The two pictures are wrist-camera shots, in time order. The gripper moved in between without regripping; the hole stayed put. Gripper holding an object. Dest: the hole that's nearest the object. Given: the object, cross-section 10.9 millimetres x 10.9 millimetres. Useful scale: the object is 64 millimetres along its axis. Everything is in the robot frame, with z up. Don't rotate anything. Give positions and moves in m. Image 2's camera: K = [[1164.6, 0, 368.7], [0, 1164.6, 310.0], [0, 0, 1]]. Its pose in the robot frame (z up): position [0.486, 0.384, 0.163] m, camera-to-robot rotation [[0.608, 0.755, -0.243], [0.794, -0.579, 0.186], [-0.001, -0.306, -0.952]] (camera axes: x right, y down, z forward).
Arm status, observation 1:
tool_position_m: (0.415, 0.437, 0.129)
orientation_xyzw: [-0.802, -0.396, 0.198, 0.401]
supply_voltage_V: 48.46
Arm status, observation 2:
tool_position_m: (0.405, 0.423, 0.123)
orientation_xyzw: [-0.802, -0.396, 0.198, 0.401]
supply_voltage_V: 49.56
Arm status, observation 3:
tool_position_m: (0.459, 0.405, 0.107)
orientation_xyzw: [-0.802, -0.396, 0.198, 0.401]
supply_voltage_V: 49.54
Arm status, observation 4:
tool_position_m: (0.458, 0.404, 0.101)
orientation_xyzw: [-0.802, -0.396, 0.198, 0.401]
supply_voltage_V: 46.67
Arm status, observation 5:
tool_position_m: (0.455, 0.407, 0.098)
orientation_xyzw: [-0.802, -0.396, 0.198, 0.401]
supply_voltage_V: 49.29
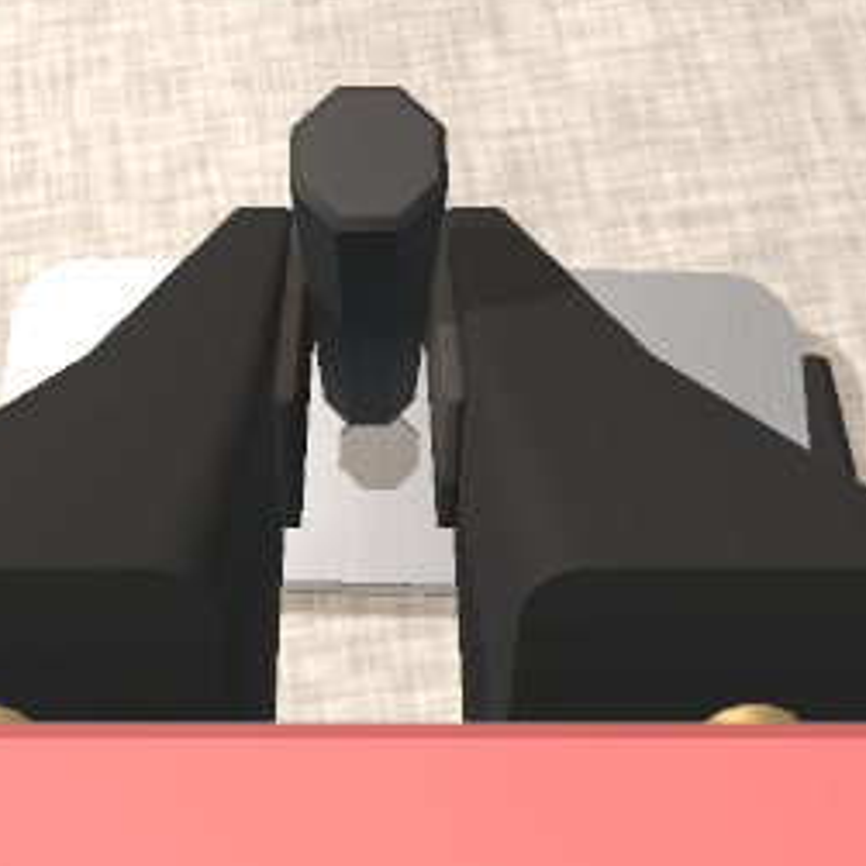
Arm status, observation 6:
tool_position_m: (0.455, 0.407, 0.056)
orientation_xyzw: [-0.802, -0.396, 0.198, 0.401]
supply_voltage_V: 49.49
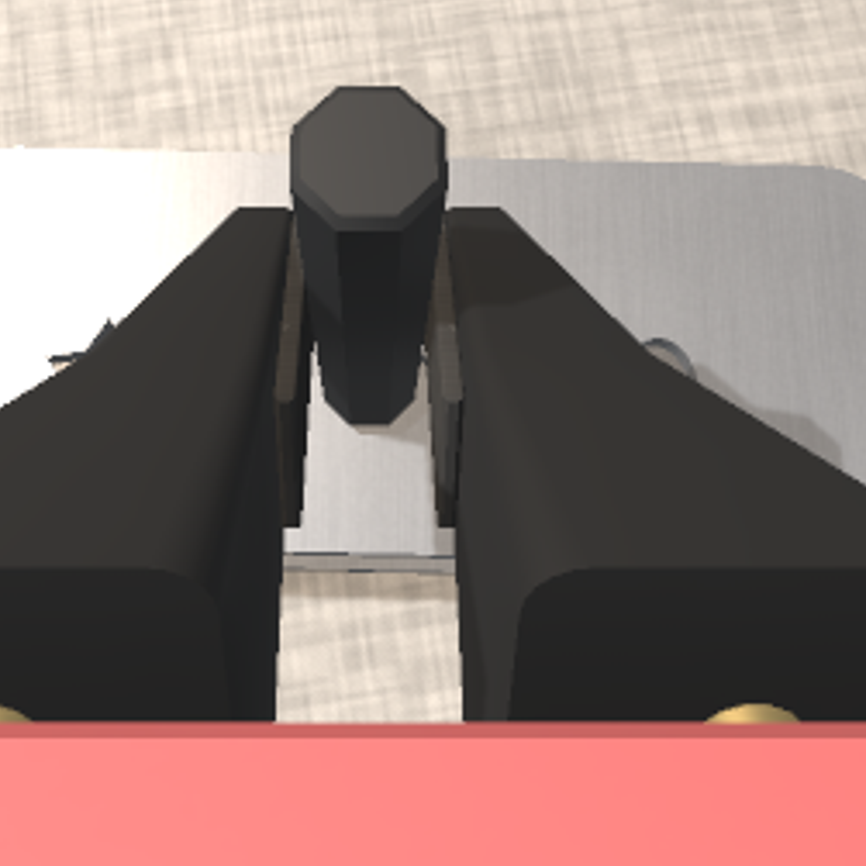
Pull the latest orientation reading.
[-0.802, -0.396, 0.198, 0.401]
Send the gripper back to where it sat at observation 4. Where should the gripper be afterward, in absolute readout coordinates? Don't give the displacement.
(0.458, 0.404, 0.101)
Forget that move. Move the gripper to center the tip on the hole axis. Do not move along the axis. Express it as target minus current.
(0.001, 0.001, 0.000)
